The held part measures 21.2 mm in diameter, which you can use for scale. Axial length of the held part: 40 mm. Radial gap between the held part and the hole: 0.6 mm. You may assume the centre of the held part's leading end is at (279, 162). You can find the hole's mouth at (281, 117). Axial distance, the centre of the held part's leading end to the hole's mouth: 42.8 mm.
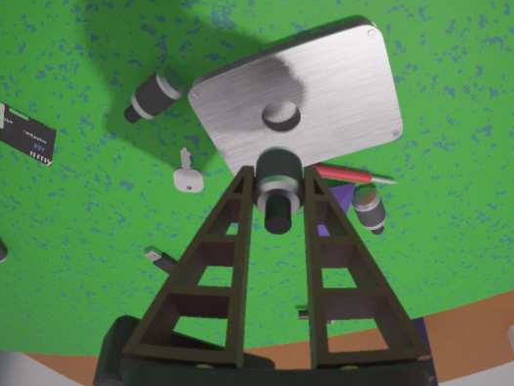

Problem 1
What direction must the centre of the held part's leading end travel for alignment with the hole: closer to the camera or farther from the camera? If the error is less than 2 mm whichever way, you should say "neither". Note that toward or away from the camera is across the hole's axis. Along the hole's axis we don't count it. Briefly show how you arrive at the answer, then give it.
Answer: Leading end at (279, 162), hole at (281, 117)
Gap along the axis ≈ 42.8 mm
Pushed straight in, it lands at (280, 116)
Its miss has a component of 1.3 px closer to the camera
Scale that way ≈ 1.51 px/mm
Offset = 1.3 / 1.51 = 0.9 mm
Answer: neither
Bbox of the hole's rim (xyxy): [261, 100, 300, 133]
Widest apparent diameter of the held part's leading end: 37 px
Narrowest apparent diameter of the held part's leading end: 29 px
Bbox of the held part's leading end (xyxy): [260, 147, 297, 176]
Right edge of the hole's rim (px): (300, 117)
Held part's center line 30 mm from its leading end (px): (278, 207)
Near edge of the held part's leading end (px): (279, 147)
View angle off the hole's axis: 30°
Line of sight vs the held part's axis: 38°
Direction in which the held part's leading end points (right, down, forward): [-0.03, -0.68, 0.73]
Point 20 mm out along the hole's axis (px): (280, 136)
